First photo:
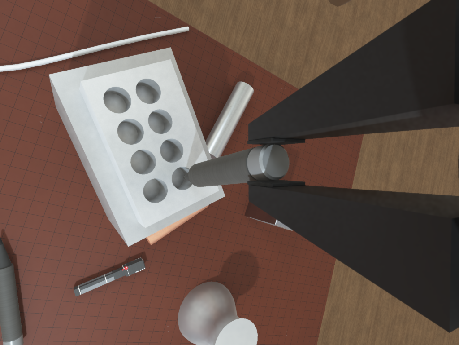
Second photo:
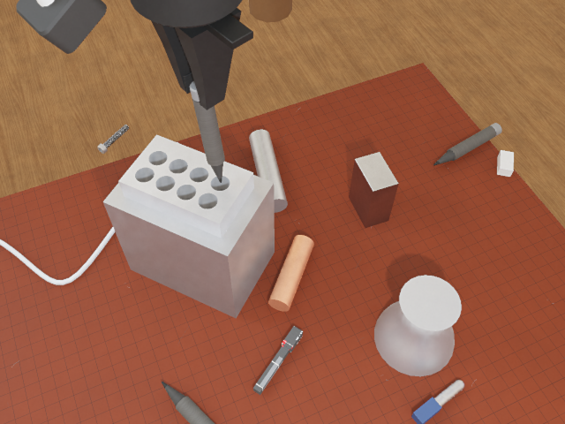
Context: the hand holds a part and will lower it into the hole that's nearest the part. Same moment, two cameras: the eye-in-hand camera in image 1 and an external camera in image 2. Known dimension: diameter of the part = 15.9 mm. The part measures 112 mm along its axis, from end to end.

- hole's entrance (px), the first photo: [182, 178]
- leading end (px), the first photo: [184, 177]
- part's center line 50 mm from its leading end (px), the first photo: [212, 172]
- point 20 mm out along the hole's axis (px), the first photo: [192, 179]
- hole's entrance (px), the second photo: [220, 183]
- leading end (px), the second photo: [220, 182]
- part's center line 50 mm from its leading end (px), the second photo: [212, 142]
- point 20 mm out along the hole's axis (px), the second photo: [218, 169]
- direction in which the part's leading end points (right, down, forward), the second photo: [0.06, 0.63, 0.77]
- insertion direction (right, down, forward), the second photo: [-0.01, 0.57, 0.82]
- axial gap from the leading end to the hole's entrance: 0 mm
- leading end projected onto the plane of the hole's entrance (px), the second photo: [220, 182]
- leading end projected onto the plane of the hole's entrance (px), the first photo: [184, 177]
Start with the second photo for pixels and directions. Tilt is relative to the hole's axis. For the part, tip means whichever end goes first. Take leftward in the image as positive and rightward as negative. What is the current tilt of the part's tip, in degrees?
-3°
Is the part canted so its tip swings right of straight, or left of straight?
Right
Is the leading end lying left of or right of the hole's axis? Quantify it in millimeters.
right, 1 mm
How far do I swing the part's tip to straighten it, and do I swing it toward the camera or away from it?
5°, away from the camera
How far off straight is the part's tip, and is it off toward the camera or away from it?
5°, toward the camera
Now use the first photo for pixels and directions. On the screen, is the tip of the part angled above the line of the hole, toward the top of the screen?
No
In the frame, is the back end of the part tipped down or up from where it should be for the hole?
up
